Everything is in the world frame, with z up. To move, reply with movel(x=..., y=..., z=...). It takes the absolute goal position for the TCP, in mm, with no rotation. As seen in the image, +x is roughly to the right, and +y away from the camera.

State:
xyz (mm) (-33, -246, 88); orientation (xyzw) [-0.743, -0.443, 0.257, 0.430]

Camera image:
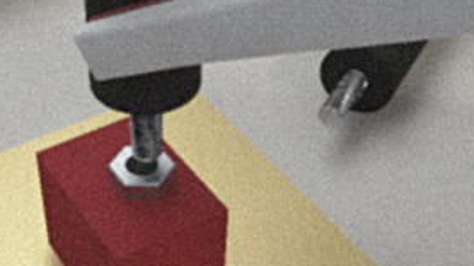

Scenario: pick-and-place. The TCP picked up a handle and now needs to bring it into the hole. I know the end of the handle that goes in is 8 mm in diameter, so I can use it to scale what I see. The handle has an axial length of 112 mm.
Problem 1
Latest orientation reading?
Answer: [-0.743, -0.443, 0.257, 0.430]
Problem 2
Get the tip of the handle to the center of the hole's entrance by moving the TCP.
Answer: movel(x=-34, y=-247, z=85)
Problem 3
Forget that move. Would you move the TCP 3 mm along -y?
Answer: movel(x=-33, y=-249, z=88)
